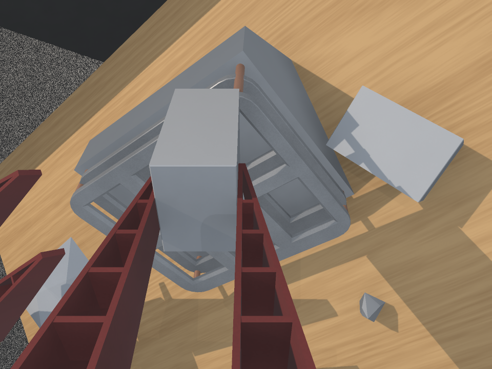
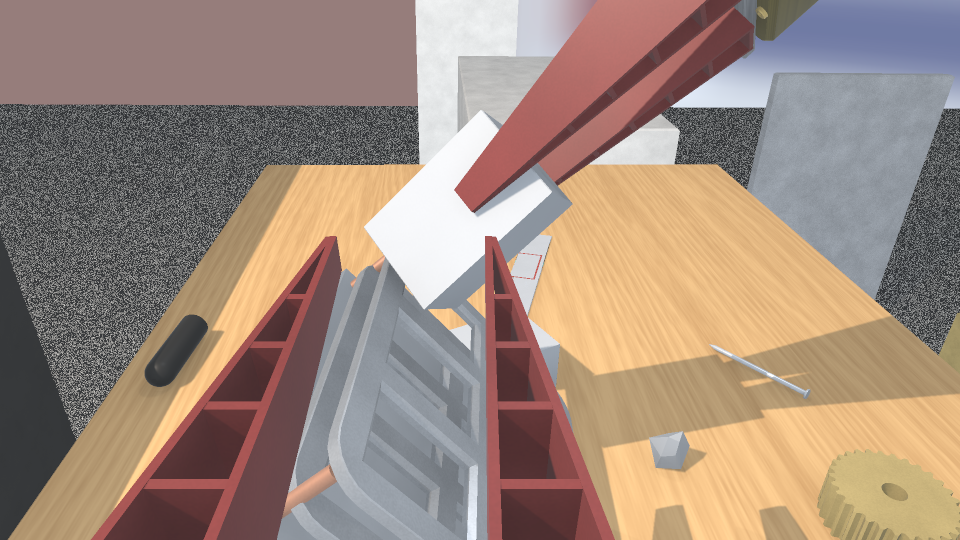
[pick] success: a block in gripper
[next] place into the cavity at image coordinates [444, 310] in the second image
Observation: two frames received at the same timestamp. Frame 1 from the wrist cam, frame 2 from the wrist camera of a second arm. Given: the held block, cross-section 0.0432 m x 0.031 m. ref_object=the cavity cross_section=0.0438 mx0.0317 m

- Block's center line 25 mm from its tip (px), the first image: (205, 153)
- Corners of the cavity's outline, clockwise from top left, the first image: (191, 141), (237, 112), (285, 166), (240, 189)
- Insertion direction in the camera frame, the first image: [0.03, -0.68, 0.74]

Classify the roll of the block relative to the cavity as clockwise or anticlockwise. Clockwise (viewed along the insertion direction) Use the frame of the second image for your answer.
Clockwise

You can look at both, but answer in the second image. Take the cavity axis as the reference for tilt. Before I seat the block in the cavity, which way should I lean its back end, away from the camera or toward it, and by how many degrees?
Toward the camera, by 3.5 degrees.

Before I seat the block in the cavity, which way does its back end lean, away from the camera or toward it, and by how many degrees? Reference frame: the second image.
Away from the camera, by 3.5 degrees.
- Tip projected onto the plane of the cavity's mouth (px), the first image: (210, 124)

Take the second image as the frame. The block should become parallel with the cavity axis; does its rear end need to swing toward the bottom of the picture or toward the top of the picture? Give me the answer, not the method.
Down

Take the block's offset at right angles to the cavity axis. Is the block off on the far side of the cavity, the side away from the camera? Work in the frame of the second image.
No
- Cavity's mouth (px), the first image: (239, 154)
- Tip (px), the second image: (411, 269)
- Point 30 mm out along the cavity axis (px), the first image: (236, 191)
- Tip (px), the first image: (209, 127)
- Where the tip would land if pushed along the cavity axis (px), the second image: (406, 273)
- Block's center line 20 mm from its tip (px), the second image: (444, 237)
